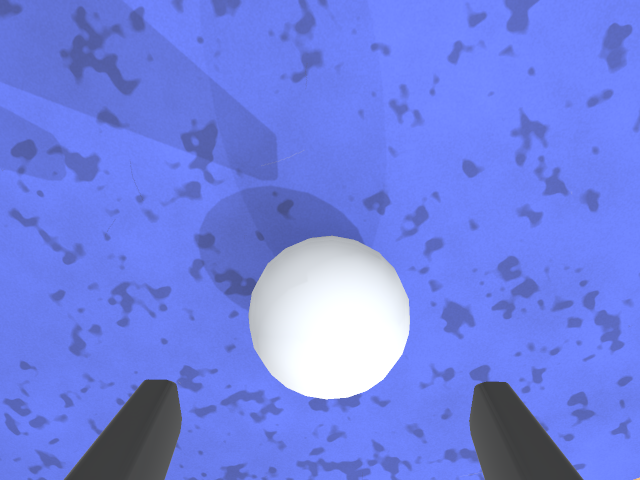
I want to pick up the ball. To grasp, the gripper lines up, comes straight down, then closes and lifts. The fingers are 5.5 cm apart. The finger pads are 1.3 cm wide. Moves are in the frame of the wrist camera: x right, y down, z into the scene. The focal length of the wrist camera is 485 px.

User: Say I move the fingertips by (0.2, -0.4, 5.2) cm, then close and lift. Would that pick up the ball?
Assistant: Yes
